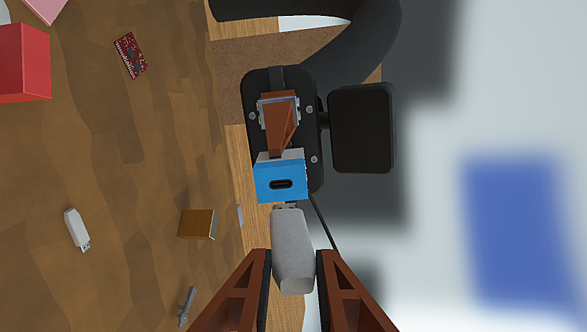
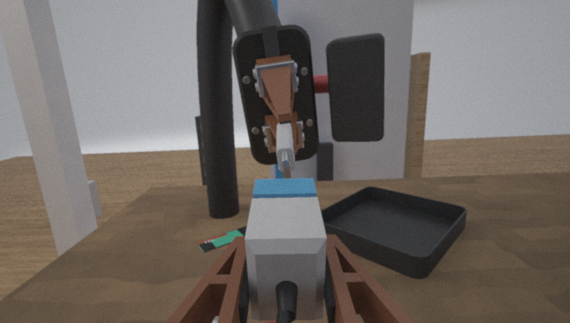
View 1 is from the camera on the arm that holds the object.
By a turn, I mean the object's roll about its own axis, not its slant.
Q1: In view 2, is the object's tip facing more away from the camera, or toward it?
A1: Toward
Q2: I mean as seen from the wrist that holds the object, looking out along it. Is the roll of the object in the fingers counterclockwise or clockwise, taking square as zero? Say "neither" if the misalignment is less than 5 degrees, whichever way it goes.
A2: neither
